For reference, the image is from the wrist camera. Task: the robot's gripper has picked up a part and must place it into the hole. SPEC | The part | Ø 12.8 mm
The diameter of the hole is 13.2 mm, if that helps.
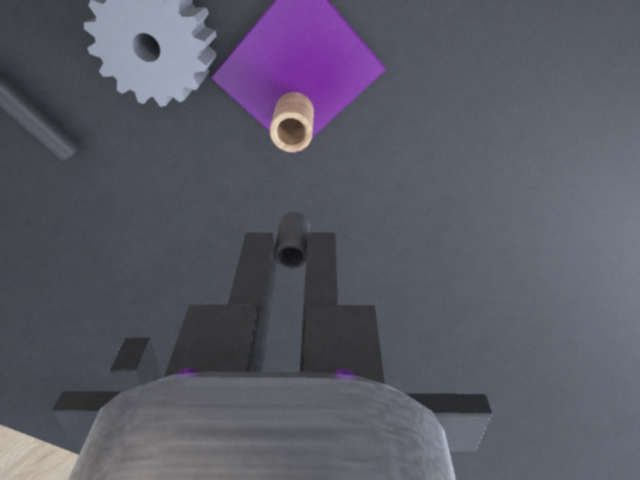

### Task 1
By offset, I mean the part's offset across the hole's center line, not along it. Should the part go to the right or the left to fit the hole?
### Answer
It should go to the left.

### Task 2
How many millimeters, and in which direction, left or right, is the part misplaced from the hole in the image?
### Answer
6 mm, right

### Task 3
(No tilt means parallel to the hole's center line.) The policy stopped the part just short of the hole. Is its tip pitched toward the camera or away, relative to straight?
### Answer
Its tip is pitched toward the camera.

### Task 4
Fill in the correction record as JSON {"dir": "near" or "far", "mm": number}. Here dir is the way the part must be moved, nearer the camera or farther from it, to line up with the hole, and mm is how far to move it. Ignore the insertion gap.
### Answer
{"dir": "near", "mm": 22}
